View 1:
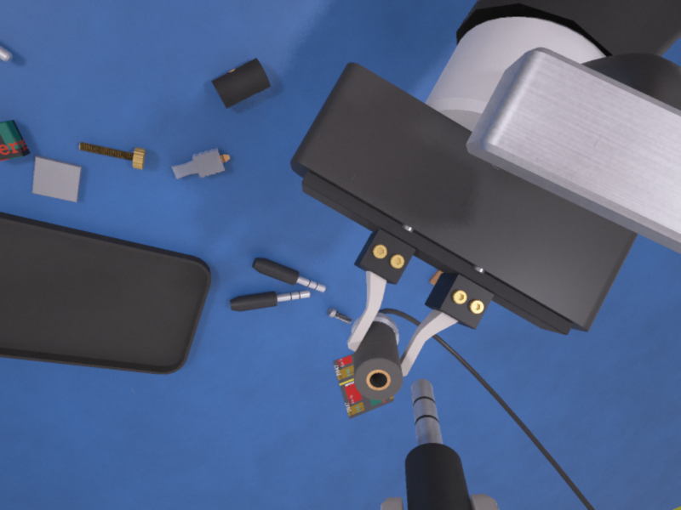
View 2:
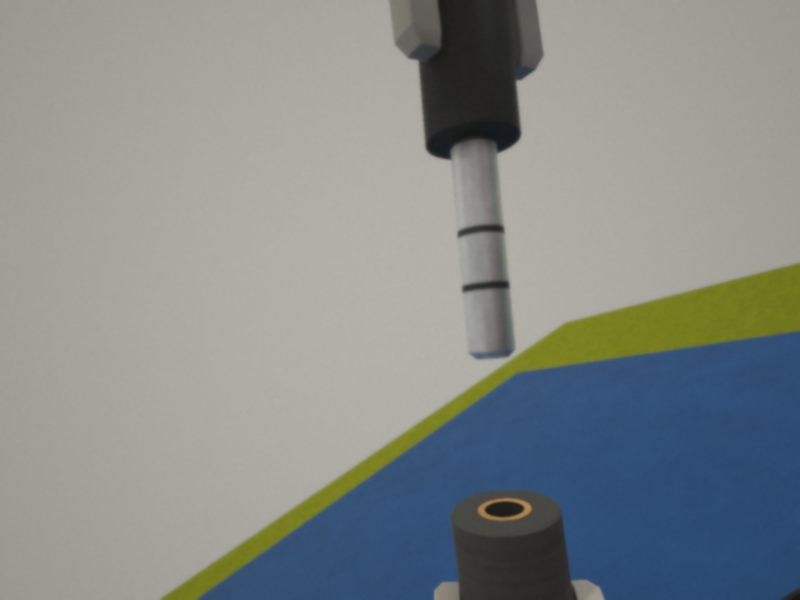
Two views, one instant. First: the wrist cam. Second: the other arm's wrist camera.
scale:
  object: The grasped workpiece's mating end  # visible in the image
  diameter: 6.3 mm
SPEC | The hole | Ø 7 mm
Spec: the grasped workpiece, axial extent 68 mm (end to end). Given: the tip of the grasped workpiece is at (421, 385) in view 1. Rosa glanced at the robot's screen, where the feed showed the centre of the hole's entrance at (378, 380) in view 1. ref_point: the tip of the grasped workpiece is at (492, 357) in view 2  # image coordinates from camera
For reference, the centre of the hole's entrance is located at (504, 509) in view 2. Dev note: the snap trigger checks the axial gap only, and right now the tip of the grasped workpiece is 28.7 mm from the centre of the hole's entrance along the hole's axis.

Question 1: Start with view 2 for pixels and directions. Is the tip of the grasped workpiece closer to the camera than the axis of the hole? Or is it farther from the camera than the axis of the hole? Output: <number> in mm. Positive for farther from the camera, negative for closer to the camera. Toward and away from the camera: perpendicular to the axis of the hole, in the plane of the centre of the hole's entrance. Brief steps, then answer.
View 2: tip at (492, 357), hole at (504, 509)
View 1: tip at (421, 385), hole at (378, 380)
Let g be the gap along the axis, d the offset away from view 2's camera, and s the offset to the right in view 2
s ≈ 1.2 mm
In view 2 it looks 18.6 mm out along the axis: 0.93 g + 0.37 d = 18.6
In view 1 it looks 12.9 mm across the axis (right is positive): -0.64 d - 0.77 s = 12.9
Solving: g = 28.6 mm, d = -21.6 mm
Final answer: -21.6
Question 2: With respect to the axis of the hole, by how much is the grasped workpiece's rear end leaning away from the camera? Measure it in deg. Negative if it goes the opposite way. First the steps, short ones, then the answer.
If it were straight, the grasped workpiece would be seen about 84° from end-on
It's seen about 87° from end-on
Its rear end leans 87 - 84 = 3° farther from the camera, so its tip points closer to the camera
Final answer: 3
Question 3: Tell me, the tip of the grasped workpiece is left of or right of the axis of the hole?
Right
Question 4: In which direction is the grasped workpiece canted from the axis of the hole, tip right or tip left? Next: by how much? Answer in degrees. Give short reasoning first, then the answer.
Tip at (492, 357)
30 mm back along its center line: (472, 142)
If it were straight, that would be at (463, 140)
The difference has a component of 9.3 px right
At about 7.35 px/mm, that's 9.3 / 7.35 = 1.3 mm
Its rear end leans asin(1.3 / 30) = 2° that way, so its tip points left
Final answer: 2 deg left
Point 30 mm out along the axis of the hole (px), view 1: (383, 436)
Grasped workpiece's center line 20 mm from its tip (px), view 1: (428, 434)
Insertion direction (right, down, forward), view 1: [0.04, -0.31, 0.95]
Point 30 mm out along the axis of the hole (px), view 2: (482, 340)
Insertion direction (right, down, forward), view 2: [0.12, 0.99, -0.05]
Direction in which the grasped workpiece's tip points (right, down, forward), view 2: [0.07, 0.99, -0.08]
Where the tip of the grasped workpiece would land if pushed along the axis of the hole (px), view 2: (520, 575)
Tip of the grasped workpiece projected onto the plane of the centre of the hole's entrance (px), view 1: (409, 338)
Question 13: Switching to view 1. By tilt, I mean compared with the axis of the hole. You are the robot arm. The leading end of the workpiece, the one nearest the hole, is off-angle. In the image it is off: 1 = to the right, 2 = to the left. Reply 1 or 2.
1
